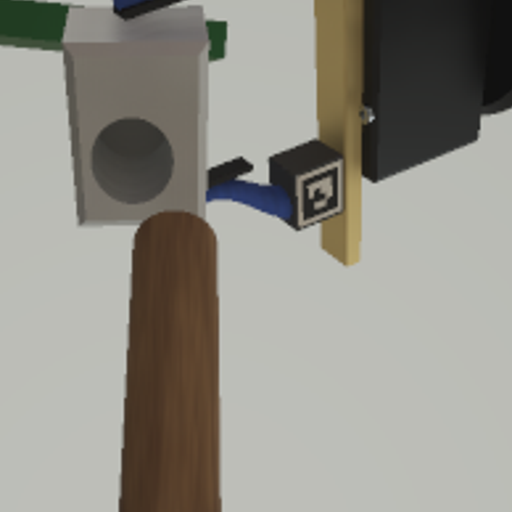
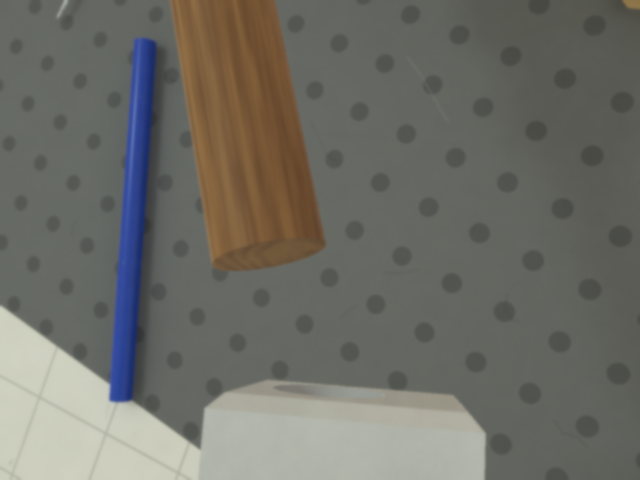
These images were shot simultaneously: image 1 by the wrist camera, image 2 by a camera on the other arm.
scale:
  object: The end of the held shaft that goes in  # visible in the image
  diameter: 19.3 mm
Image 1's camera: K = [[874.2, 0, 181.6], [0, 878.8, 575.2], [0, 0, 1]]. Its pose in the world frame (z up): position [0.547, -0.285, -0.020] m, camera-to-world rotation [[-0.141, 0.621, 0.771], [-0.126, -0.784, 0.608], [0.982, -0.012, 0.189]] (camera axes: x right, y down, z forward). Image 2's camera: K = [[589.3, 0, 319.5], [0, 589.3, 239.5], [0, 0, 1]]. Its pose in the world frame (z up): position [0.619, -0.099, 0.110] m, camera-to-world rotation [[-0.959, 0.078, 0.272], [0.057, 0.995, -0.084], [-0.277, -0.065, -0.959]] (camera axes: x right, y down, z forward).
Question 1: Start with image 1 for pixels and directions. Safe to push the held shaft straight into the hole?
Not yet. Tilt the held shaft's tail end 3° right and 16° towards the camera, pivoting on its leading end. Move the held shaft 9.3 mm left and 10.3 mm towards the camera. Then guide it straight in.
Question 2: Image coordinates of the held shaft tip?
(175, 246)
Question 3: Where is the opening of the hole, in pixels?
(132, 162)
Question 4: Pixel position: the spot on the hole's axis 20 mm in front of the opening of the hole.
(132, 197)
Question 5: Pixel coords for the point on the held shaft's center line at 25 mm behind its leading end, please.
(173, 328)
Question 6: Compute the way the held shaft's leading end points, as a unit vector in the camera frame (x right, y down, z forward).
[0.01, -0.88, 0.48]
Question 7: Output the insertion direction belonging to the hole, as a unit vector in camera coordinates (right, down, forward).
[-0.04, -0.72, 0.70]
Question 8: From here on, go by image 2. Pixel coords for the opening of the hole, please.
(328, 390)
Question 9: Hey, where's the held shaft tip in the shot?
(269, 255)
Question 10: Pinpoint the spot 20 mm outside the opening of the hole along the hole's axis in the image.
(335, 277)
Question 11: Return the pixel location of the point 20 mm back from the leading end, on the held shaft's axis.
(249, 146)
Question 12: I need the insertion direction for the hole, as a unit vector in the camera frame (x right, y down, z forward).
[-0.07, 0.99, -0.16]
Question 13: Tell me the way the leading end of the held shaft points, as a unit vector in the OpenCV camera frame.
[0.20, 0.95, -0.24]
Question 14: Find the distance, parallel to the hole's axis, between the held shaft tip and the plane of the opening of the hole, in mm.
22.2 mm
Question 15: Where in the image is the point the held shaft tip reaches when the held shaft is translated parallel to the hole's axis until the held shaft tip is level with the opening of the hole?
(258, 390)
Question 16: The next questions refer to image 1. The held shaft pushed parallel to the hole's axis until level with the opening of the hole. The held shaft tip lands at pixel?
(172, 204)
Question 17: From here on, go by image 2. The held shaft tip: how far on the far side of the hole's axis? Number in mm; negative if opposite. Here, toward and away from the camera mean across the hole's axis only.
-7.4
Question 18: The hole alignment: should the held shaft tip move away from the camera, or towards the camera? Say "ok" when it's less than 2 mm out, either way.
away
